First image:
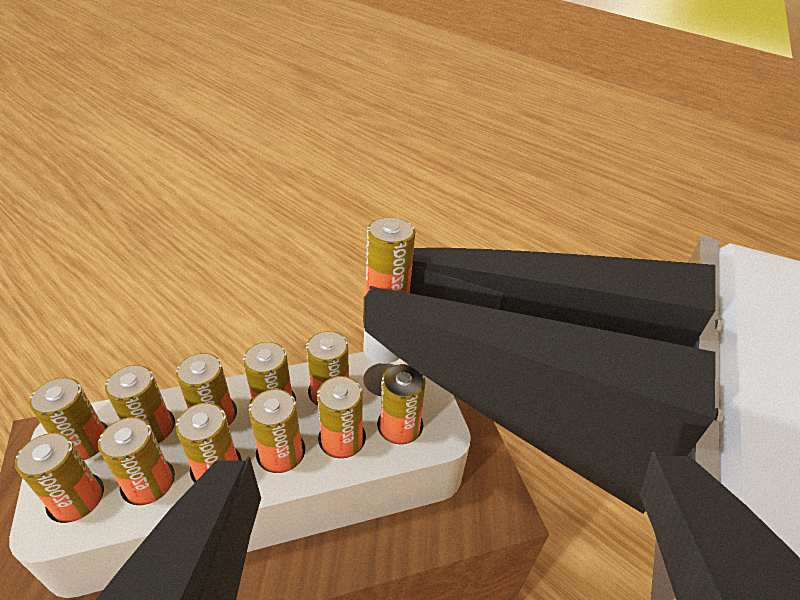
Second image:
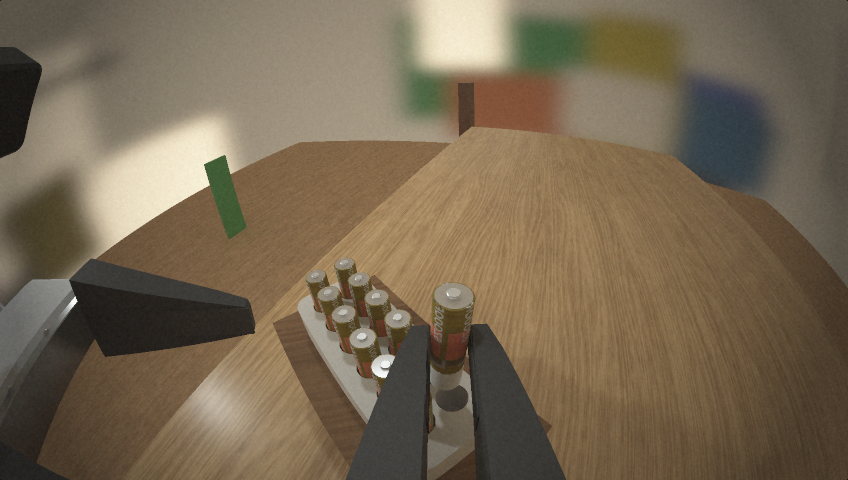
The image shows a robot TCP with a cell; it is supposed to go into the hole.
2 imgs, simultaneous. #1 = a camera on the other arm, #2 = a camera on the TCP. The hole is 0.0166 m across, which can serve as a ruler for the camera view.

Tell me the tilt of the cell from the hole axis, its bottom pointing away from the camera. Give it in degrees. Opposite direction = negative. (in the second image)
0
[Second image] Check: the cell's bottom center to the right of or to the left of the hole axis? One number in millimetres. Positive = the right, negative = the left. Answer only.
-3.4
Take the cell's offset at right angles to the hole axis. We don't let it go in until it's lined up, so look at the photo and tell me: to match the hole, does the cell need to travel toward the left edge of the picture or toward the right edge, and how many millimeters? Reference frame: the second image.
Toward the right edge, 3.4 mm
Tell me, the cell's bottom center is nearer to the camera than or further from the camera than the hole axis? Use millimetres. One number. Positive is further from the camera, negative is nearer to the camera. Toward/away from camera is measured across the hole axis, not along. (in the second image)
-0.8
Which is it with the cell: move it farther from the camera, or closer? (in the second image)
Move it farther from the camera, 0.8 mm.
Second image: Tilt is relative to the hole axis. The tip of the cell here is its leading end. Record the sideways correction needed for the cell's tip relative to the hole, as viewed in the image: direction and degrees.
Right, 3°
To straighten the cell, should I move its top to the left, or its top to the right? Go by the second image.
Top to the left
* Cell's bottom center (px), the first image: [383, 349]
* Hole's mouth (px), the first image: [384, 379]
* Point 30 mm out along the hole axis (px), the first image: [386, 324]
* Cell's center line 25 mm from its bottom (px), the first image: [387, 294]
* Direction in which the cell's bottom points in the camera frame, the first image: [-0.06, 0.77, 0.64]
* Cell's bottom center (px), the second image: [445, 377]
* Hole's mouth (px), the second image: [451, 397]
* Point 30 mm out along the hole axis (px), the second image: [453, 364]
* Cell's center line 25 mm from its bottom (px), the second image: [449, 343]
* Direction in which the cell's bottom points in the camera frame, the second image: [-0.01, 0.85, 0.53]
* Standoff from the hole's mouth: 20.6 mm
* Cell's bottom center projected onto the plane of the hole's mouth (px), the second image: [445, 398]
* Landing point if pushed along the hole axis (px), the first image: [382, 386]
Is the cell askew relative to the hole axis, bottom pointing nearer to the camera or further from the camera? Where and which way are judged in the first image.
Nearer
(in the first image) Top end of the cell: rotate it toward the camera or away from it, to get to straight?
Toward
